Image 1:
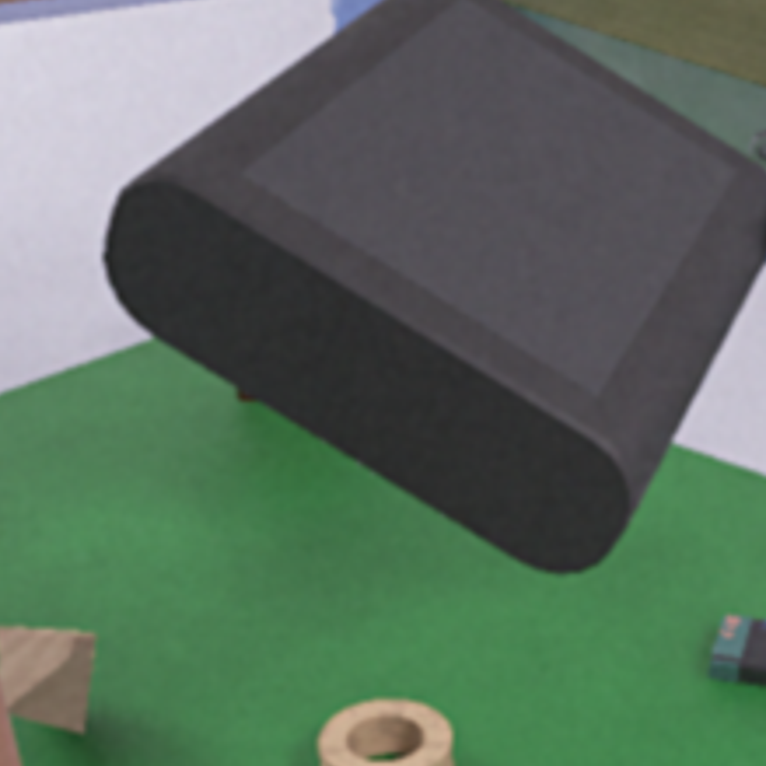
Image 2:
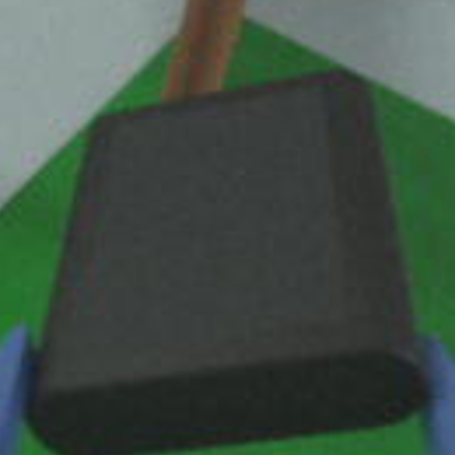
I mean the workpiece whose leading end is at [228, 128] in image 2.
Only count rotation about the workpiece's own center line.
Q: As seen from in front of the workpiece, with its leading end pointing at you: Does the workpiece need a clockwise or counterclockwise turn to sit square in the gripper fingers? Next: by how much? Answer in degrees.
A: 14 degrees counterclockwise

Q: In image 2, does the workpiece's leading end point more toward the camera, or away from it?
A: Away

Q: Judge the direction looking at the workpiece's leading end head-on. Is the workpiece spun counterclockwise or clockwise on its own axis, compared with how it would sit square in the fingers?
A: Clockwise
